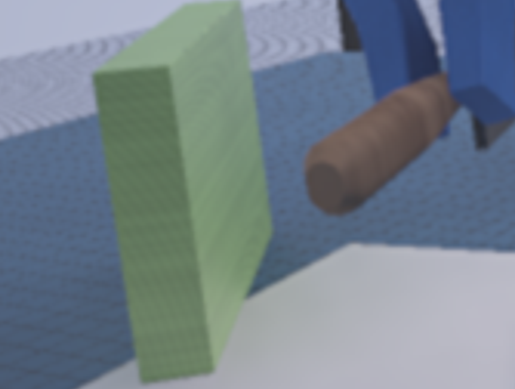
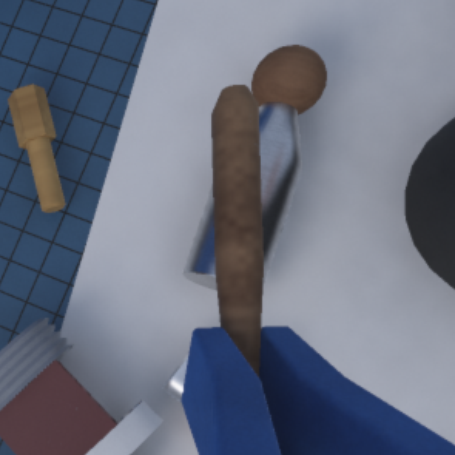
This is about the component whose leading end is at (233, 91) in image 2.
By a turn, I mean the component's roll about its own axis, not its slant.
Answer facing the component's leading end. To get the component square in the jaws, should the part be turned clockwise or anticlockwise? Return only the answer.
anticlockwise
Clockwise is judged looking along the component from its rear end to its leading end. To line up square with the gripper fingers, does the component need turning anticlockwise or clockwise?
clockwise
